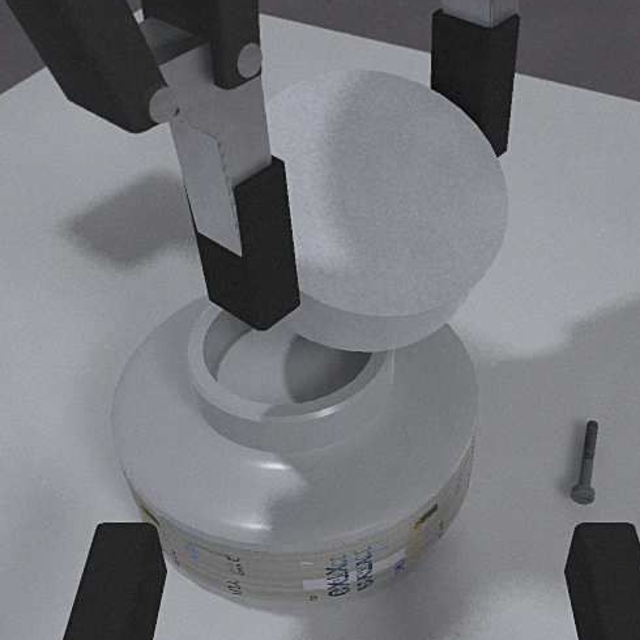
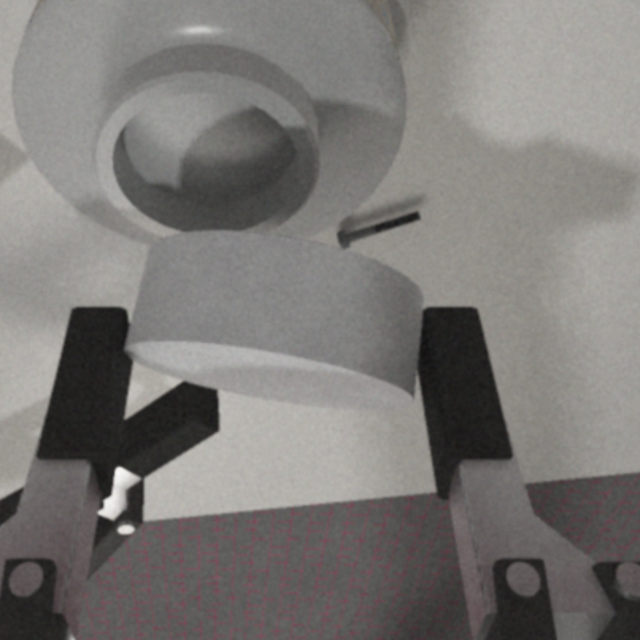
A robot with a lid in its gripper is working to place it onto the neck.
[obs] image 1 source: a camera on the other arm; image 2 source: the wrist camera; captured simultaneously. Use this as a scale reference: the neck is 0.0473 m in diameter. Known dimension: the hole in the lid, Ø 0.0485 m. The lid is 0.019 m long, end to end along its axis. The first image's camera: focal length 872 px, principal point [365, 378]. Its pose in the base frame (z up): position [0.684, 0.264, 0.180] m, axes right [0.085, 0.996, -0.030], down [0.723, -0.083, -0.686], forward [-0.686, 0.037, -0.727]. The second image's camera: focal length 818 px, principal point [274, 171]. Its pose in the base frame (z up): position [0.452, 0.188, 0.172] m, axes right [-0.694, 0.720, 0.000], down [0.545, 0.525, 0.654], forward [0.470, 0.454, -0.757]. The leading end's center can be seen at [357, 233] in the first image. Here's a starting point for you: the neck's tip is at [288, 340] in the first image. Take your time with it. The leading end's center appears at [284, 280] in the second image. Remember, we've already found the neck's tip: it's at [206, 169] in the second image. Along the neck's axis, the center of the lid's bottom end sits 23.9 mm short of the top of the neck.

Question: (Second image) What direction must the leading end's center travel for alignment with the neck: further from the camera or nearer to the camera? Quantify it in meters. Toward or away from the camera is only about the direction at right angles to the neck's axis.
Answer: 0.0067 m nearer
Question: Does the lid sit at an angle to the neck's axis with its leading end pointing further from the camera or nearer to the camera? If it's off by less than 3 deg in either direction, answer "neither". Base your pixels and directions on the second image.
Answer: nearer
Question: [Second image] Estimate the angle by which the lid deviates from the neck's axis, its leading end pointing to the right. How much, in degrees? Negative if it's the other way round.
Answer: 8
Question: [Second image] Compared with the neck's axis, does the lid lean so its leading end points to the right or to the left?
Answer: right
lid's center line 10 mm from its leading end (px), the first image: [366, 210]
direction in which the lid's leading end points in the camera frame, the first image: [-0.19, 0.32, 0.93]
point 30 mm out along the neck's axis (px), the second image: [195, 277]
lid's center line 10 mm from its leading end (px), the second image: [275, 331]
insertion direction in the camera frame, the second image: [0.00, -0.65, 0.76]
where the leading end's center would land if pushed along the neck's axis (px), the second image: [283, 196]
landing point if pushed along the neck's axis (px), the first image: [361, 317]
